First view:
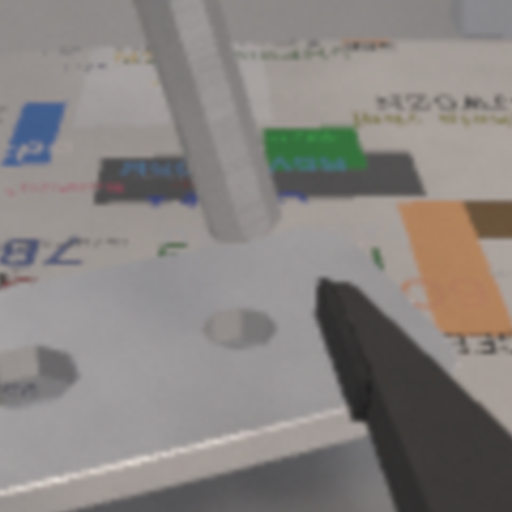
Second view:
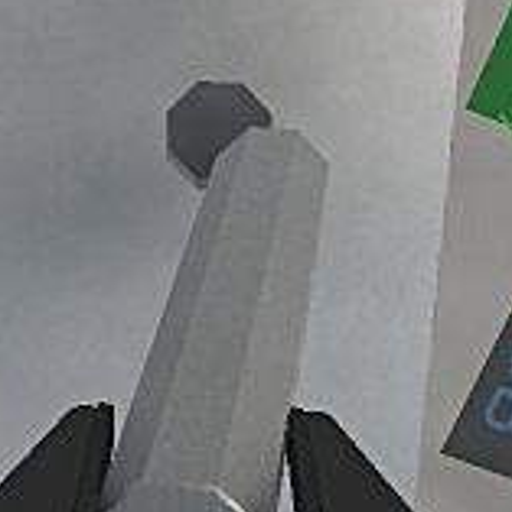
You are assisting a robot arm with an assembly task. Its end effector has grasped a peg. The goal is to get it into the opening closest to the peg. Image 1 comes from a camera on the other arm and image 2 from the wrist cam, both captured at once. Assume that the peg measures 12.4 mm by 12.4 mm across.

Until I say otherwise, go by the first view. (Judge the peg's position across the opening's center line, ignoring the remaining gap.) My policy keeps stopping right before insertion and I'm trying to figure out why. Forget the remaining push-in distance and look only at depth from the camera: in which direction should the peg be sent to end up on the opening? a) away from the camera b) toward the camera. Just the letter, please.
a

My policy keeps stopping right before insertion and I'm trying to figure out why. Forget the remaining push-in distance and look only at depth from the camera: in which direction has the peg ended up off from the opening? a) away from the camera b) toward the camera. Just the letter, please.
b

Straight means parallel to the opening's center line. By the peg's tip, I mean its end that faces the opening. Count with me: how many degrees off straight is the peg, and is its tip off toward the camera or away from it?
3 degrees, toward the camera.

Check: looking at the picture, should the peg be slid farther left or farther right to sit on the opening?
Farther left

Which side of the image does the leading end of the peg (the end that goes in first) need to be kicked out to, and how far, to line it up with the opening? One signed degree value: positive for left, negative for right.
14°

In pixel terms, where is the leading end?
[246, 226]

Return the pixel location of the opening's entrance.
[239, 328]

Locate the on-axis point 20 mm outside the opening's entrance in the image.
[238, 237]

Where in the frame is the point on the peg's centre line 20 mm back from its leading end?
[214, 123]

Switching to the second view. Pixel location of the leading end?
[272, 180]

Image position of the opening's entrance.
[218, 136]

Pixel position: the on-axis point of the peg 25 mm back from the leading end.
[246, 283]

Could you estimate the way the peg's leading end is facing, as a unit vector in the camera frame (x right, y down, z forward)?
[0.15, -0.59, 0.79]

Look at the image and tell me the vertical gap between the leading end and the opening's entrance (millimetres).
25.4

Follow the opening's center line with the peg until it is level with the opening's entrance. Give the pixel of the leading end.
[263, 143]

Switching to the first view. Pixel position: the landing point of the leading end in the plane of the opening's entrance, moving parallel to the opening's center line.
[247, 345]
